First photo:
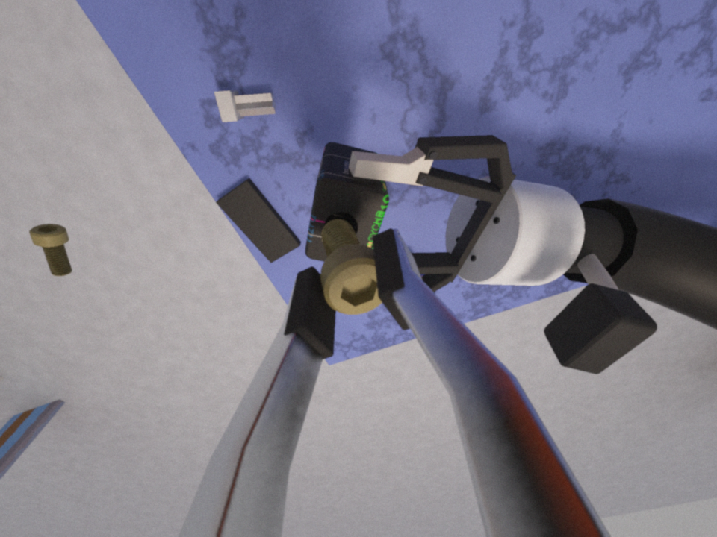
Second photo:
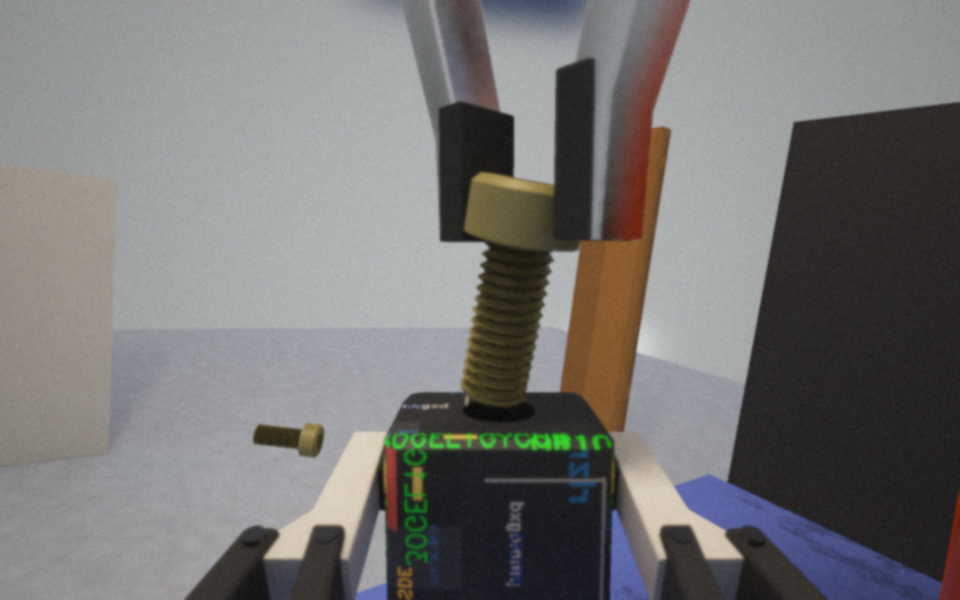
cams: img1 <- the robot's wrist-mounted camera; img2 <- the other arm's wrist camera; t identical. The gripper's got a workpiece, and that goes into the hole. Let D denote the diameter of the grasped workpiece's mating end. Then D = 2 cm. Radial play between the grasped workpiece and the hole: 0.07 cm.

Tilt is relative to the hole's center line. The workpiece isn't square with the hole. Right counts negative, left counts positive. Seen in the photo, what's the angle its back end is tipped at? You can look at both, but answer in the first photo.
-11°
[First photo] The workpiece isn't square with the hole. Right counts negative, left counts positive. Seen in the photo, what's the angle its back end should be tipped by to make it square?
11°
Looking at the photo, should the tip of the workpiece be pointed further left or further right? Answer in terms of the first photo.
It should be pointed further right.
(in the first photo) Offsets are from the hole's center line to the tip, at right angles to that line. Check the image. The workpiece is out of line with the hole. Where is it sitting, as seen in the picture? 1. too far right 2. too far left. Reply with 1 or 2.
2
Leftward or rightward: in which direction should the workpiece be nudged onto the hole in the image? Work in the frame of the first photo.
Rightward
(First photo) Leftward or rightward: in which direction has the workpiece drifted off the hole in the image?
Leftward
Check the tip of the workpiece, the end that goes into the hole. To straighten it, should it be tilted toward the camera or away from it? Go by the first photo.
Toward the camera
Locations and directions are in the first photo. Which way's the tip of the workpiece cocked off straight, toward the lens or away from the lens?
Away
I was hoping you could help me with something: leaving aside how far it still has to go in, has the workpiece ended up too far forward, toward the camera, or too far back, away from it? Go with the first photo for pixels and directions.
back
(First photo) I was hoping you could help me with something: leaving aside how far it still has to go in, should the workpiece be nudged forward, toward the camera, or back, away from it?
forward
